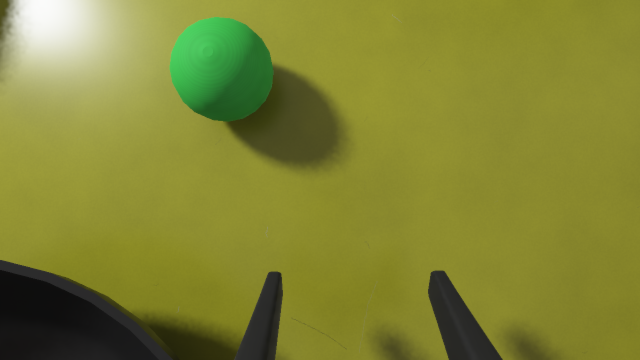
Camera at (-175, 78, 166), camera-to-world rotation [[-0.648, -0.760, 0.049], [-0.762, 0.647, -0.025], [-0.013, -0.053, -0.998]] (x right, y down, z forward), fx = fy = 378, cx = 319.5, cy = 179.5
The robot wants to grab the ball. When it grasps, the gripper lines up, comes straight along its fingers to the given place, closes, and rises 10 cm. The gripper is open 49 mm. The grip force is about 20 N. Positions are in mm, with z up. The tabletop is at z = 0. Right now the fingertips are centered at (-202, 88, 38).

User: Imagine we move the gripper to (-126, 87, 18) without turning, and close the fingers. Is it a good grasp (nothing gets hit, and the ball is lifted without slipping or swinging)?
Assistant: No.

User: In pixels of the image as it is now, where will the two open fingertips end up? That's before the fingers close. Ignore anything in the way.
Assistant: (167, 121) and (290, 120)

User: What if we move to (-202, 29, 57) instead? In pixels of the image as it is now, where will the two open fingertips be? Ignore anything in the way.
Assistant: (432, 163) and (603, 161)
